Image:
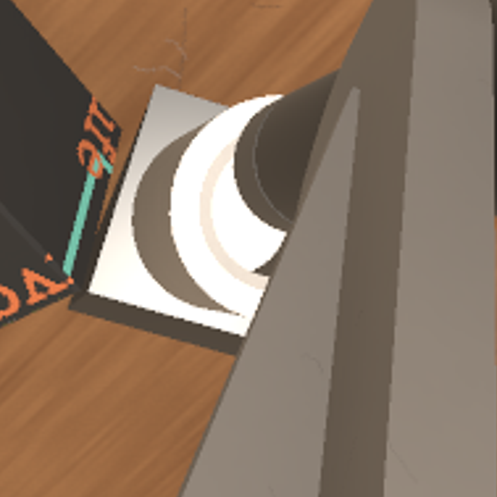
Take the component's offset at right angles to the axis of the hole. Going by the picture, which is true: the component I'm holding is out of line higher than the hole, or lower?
higher
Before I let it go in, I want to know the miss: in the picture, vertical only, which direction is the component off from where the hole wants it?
Up
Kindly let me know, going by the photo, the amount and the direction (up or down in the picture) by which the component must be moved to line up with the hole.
Down, 4.4 mm
